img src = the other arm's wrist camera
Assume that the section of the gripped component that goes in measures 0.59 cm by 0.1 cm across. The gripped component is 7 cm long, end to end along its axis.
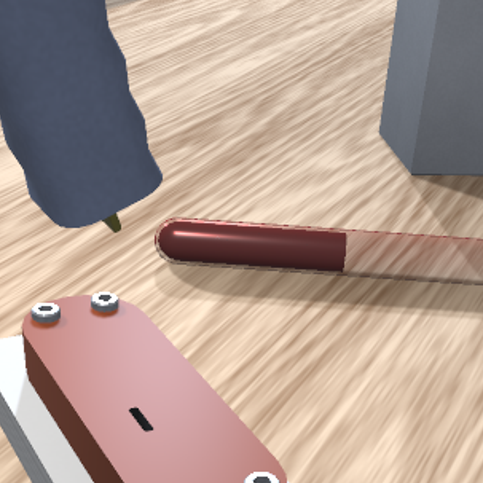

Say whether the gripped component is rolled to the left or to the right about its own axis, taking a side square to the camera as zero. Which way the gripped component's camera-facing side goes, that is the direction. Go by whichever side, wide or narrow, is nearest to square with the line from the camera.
right
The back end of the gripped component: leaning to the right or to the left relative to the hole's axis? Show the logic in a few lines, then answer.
Lower end at x=109, y=223
20 mm back along its center line: x=47, y=61
If it were straight, that would be at x=103, y=45
The difference has a component of 55.7 px to the left
At about 9.55 px/mm, that's 55.7 / 9.55 = 5.8 mm
Its back end leans asin(5.8 / 20) = 17° that way, so its lower end points to the right
Final answer: left
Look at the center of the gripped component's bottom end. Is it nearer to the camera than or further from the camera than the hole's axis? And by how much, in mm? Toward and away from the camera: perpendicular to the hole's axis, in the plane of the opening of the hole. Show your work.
Lower end at x=109, y=223, hole at x=141, y=419
Gap along the axis ≈ 31.1 mm
Pushed straight in, it lands at x=116, y=433
Its miss has a component of 13.7 px nearer to the camera
Scale that way ≈ 3.98 px/mm
Offset = 13.7 / 3.98 = 3.4 mm
Final answer: nearer, 3.4 mm
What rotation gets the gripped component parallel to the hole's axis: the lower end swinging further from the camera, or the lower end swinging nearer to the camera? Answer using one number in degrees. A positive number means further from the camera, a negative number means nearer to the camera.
-9
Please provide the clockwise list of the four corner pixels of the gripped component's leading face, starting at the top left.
x=97, y=216, x=104, y=213, x=121, y=229, x=115, y=233
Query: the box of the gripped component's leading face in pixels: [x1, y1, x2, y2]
[97, 213, 121, 233]
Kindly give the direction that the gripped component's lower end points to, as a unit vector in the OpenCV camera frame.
[0.21, 0.66, 0.72]
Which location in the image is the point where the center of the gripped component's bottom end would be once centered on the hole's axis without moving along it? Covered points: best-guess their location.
x=137, y=212
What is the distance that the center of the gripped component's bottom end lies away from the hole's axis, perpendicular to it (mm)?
4.9 mm
